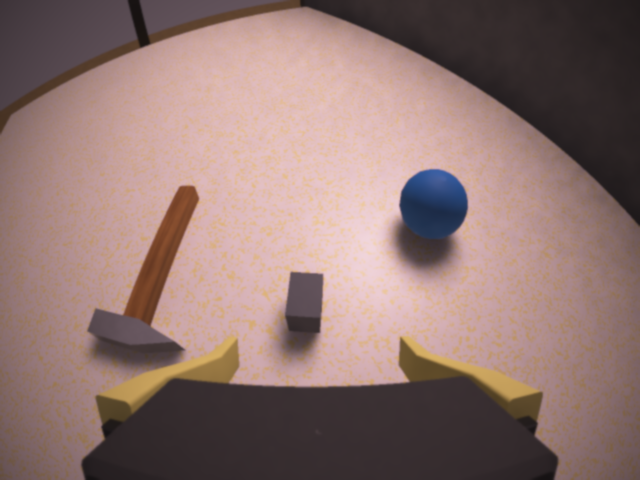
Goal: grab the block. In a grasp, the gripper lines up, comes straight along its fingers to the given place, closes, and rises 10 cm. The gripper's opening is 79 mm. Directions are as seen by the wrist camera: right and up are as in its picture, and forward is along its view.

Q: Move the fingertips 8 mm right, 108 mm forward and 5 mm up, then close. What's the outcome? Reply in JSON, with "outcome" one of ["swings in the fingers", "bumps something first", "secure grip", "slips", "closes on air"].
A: {"outcome": "secure grip"}

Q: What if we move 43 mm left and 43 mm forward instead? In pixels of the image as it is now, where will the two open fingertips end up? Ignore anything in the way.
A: [191, 325] and [312, 329]

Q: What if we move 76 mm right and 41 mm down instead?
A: [388, 421] and [514, 401]

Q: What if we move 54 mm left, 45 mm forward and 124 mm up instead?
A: [178, 137] and [295, 130]

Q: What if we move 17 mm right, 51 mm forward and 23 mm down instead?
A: [284, 359] and [403, 356]
